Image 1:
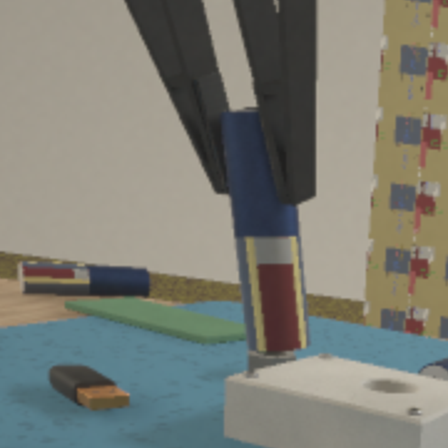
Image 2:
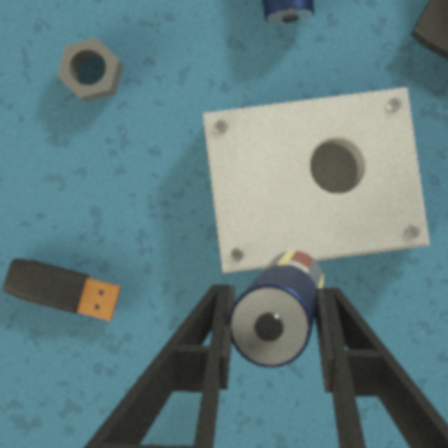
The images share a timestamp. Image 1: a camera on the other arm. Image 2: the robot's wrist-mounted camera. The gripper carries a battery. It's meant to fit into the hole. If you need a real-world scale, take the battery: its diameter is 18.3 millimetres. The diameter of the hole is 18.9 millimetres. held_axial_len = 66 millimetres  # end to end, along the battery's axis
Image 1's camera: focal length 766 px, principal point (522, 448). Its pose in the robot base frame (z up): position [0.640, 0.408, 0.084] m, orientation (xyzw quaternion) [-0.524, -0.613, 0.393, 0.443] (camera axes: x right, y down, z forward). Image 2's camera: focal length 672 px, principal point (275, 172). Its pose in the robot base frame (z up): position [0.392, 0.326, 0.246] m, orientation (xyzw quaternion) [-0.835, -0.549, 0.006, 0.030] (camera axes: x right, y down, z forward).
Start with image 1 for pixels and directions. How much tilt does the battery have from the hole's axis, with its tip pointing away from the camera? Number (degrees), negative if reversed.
-2
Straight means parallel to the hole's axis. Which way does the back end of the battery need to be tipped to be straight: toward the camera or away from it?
The back end needs to be tipped toward the camera.
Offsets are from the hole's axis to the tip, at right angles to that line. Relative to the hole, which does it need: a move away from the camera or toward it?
away
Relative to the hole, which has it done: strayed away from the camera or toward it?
toward
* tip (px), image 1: (279, 347)
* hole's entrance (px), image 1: (390, 385)
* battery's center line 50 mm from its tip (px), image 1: (261, 171)
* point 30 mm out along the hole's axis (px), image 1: (397, 297)
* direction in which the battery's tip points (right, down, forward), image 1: [0.01, 0.96, 0.29]
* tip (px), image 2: (294, 279)
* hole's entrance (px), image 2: (337, 166)
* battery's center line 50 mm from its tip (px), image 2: (276, 312)
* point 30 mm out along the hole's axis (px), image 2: (349, 159)
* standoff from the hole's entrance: 13.8 mm
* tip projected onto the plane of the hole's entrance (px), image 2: (291, 275)
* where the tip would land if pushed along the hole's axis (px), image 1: (278, 391)
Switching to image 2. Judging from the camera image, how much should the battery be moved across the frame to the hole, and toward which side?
15.6 mm toward the right
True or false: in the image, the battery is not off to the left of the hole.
False
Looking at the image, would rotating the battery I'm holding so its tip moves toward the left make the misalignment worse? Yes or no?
No
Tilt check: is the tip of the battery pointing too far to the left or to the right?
right
